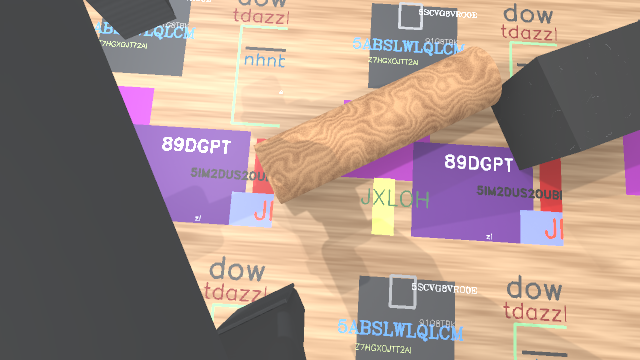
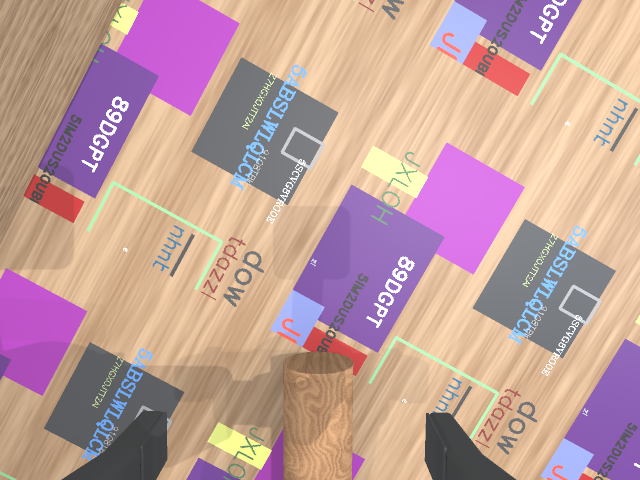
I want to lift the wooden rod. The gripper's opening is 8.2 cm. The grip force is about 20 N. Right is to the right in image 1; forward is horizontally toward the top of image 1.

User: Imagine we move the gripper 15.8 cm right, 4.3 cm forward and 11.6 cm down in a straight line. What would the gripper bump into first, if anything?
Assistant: The wooden rod
